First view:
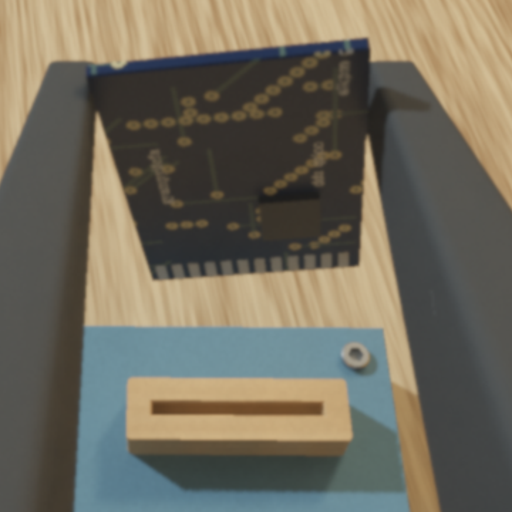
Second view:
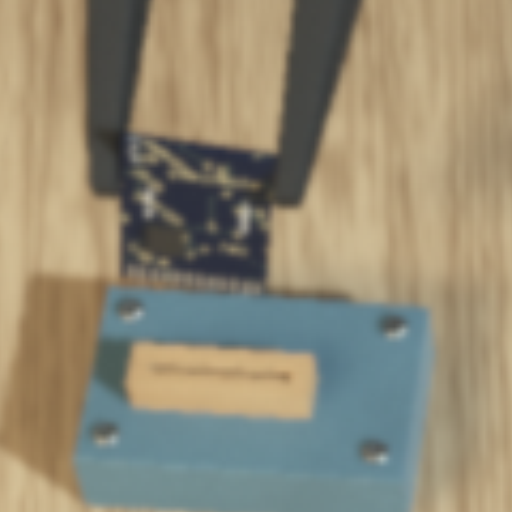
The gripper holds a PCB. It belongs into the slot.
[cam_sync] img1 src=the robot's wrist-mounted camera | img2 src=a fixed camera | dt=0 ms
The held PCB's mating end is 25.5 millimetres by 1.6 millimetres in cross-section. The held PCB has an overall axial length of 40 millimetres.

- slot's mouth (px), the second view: (220, 370)
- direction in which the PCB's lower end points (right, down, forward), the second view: [-0.10, 0.53, 0.84]

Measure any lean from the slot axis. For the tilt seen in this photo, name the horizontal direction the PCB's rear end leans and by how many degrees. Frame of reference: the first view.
Left, 8°
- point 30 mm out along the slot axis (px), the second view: (200, 276)
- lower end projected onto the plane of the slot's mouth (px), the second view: (216, 392)
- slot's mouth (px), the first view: (237, 408)
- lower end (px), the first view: (254, 269)
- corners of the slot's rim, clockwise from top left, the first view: (151, 401), (323, 402), (325, 415), (151, 414)
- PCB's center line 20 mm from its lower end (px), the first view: (242, 180)

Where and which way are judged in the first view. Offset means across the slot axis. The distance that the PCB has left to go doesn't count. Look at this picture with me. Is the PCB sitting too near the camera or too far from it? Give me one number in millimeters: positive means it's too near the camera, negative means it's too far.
-4.7 mm

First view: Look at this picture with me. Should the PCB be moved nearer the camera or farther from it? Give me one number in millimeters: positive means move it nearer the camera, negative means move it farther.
+4.7 mm
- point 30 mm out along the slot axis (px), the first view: (254, 320)
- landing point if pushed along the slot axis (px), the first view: (235, 378)
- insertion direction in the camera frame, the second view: [0.05, 0.54, 0.84]
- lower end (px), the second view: (193, 283)
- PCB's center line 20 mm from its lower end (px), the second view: (196, 216)

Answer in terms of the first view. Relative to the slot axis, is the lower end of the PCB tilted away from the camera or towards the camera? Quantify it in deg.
2° away

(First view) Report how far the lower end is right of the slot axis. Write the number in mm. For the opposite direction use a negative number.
-1.1
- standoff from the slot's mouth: 34.6 mm
